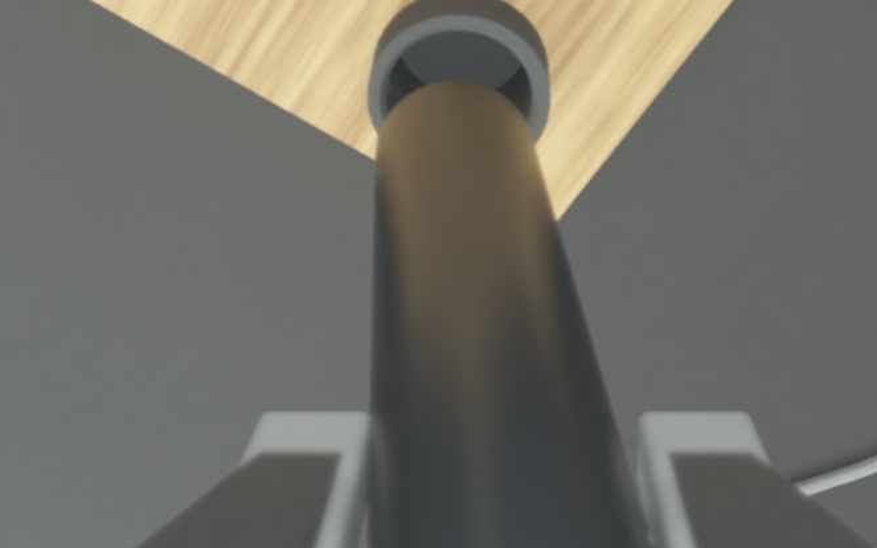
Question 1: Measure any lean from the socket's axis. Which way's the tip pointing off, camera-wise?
Away from the camera.

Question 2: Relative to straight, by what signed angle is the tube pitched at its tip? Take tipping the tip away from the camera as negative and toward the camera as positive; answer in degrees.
-7°

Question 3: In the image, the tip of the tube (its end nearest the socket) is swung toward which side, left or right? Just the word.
left
